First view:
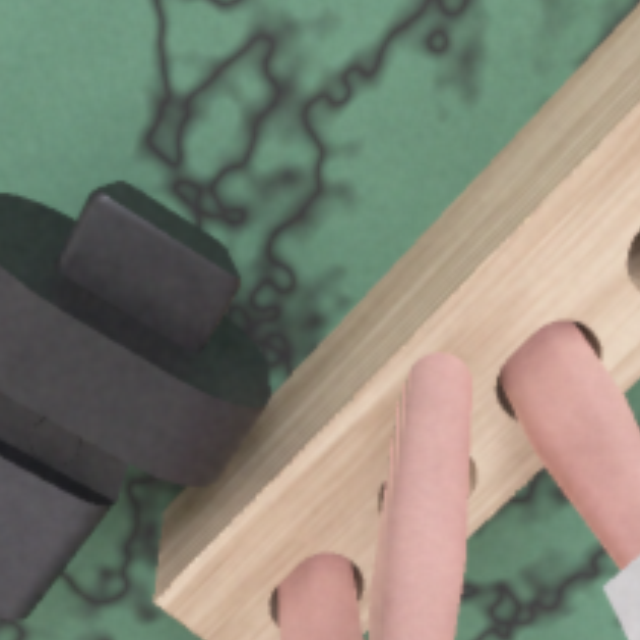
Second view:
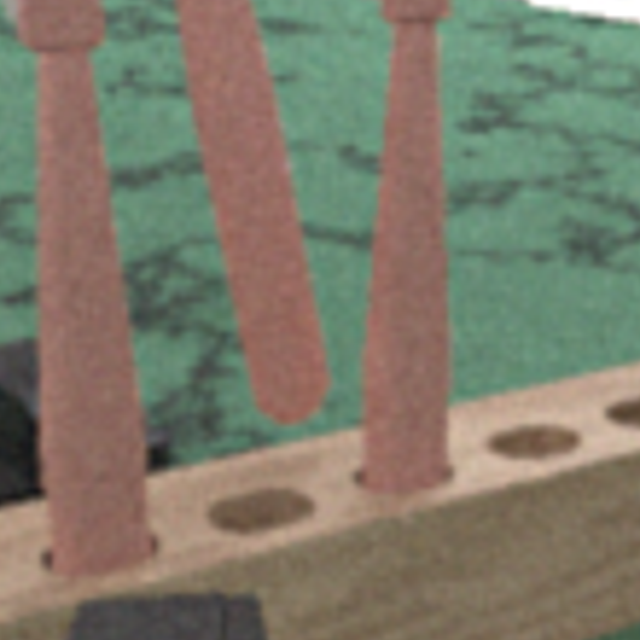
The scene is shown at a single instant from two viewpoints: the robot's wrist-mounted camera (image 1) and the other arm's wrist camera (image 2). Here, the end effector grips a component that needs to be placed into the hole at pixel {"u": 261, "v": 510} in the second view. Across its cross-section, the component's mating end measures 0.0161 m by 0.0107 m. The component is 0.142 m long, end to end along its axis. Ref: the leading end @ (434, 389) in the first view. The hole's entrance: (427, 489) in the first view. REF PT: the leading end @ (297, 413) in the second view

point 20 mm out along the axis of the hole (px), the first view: (441, 539)

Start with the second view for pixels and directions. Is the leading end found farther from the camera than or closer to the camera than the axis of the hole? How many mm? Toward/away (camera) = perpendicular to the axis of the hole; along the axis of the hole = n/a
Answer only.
farther, 20.9 mm

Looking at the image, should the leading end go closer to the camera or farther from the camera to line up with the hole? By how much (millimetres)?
closer, 20.9 mm
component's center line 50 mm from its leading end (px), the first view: (420, 543)
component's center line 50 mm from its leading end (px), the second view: (243, 149)
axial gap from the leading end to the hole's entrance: 9.1 mm

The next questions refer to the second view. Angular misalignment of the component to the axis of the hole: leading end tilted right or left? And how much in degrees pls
right, 10°

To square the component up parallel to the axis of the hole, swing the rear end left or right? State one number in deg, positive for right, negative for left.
10
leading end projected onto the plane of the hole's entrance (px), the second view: (297, 457)
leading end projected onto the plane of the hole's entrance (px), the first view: (427, 370)

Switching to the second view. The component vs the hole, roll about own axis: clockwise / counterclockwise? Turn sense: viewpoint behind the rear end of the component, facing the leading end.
counterclockwise

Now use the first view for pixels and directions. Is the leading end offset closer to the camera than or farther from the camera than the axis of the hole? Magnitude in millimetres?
closer, 21.0 mm

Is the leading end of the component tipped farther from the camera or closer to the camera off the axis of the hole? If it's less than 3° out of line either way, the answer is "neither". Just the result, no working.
neither
